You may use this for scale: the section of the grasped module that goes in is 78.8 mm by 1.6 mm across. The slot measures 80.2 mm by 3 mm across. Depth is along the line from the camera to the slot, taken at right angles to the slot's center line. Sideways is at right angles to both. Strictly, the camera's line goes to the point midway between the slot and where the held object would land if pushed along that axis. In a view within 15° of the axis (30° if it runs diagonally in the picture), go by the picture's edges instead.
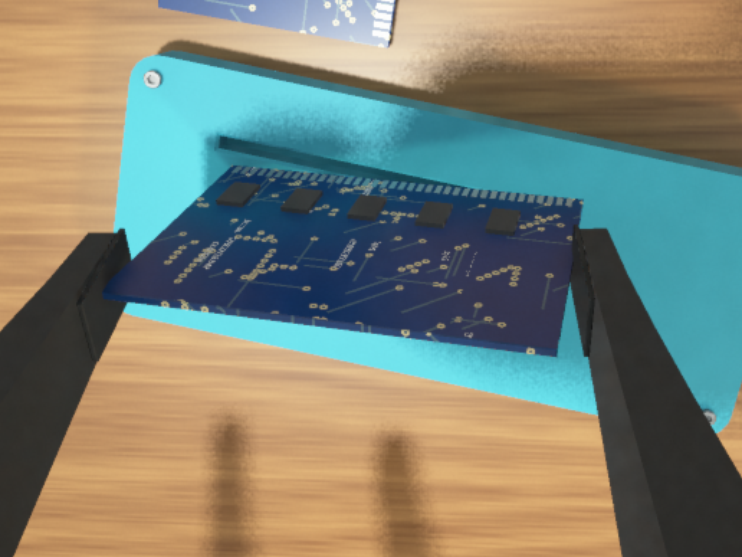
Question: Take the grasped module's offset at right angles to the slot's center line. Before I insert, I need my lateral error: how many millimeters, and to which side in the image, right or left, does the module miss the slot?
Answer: 2.5 mm, right
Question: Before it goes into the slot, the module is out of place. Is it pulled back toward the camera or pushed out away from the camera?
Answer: Pulled back
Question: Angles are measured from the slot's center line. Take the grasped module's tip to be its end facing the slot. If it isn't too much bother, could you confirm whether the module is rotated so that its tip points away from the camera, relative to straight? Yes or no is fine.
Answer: No
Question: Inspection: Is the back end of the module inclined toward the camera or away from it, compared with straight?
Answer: The back end is inclined 13° away from the camera.
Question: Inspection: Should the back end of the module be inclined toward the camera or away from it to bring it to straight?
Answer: The back end should be inclined 13° toward the camera.
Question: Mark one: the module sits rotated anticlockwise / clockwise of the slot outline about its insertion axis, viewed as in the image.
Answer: anticlockwise
